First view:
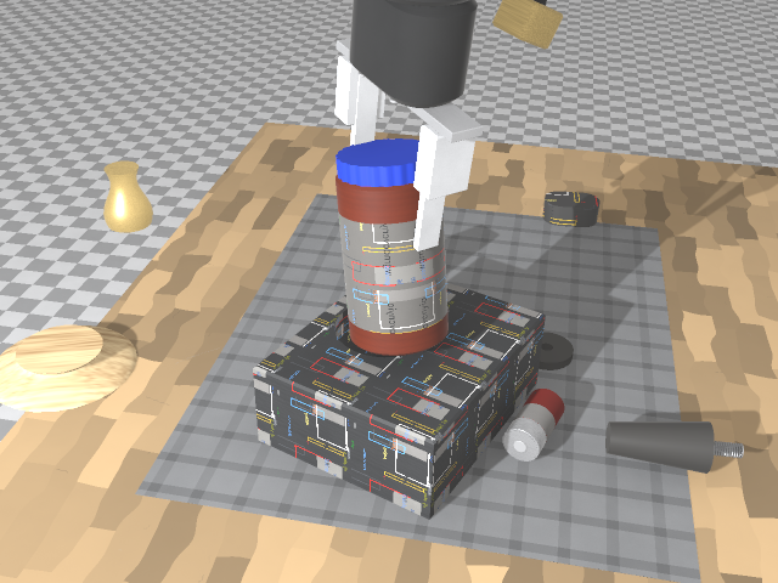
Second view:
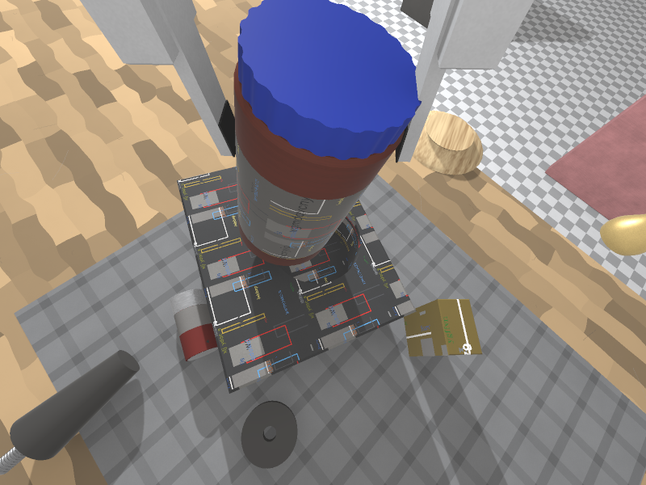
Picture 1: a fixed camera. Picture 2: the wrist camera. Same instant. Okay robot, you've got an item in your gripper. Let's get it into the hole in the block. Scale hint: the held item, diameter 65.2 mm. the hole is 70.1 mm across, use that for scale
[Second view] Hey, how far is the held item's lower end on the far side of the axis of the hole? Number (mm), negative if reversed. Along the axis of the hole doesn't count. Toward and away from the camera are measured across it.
4.9
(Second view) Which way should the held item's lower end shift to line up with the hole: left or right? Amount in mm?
Right, 23.6 mm
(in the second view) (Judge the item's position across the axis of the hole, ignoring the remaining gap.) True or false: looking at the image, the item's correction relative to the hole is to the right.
True
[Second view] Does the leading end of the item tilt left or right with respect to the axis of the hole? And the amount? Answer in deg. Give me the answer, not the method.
Left, 9°
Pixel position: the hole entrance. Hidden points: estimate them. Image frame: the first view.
(385, 327)
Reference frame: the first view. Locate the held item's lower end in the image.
(399, 333)
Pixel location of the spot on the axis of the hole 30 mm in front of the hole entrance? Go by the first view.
(386, 290)
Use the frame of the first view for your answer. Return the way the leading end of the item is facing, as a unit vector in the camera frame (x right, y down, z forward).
[0.07, 0.91, 0.41]
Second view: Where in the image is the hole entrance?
(315, 238)
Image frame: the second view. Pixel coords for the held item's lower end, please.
(285, 223)
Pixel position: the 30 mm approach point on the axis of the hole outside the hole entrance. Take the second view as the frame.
(319, 219)
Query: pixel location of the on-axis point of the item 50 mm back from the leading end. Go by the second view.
(297, 185)
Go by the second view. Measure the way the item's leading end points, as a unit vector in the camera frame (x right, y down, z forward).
[-0.26, 0.37, 0.89]
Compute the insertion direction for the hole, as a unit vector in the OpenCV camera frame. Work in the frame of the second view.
[-0.11, 0.40, 0.91]
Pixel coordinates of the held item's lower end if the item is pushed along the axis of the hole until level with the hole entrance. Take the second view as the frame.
(285, 230)
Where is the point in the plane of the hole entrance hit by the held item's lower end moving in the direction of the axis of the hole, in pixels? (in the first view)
(398, 346)
